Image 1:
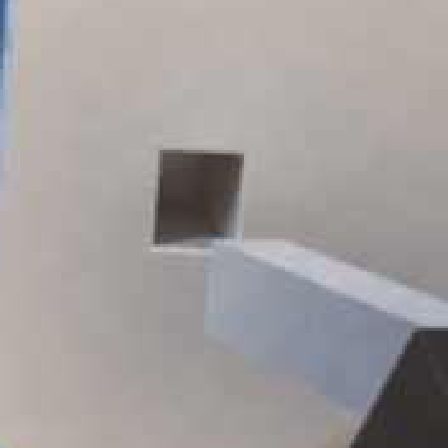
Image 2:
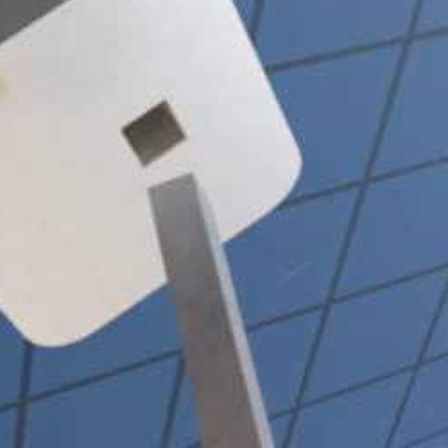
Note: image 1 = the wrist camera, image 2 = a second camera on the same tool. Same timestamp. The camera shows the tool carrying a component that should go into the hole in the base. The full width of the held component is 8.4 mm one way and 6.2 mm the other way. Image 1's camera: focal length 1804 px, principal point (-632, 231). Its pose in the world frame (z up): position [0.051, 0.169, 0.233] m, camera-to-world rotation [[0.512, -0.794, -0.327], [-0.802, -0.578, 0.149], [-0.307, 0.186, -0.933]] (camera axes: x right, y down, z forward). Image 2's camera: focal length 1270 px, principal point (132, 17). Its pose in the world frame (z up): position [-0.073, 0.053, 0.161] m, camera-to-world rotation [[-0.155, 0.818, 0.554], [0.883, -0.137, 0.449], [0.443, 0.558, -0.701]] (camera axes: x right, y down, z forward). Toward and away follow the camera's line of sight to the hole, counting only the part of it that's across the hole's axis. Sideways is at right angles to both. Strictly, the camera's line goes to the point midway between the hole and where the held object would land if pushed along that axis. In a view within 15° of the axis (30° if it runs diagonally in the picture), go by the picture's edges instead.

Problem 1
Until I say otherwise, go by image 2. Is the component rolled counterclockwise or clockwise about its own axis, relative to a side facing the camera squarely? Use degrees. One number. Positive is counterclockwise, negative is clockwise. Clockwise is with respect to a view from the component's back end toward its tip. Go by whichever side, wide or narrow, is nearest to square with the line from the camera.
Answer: 10
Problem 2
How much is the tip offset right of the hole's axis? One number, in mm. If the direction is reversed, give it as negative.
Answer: -2
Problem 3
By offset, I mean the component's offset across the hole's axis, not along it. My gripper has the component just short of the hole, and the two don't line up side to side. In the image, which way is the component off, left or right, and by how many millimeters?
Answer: Left, 2 mm
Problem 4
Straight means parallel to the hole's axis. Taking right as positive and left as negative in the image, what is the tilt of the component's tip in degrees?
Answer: 18°
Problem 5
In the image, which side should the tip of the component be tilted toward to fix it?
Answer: Left
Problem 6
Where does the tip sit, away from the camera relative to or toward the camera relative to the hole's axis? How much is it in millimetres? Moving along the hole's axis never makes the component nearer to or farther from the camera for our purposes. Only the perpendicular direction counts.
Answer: toward, 5 mm
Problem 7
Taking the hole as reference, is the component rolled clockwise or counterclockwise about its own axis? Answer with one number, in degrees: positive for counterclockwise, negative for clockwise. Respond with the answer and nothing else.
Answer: 0
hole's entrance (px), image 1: (198, 201)
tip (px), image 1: (243, 286)
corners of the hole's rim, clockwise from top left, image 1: (161, 149), (245, 154), (235, 252), (151, 247)
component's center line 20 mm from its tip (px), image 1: (367, 342)
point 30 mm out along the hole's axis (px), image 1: (243, 265)
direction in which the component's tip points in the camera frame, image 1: [0.00, -0.19, 0.98]
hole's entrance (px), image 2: (154, 134)
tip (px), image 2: (179, 196)
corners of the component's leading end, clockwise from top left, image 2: (146, 187), (192, 171), (211, 205), (167, 220)
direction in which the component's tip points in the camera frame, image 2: [-0.17, -0.71, 0.68]
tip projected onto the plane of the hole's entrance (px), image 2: (128, 124)
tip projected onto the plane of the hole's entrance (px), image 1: (220, 253)
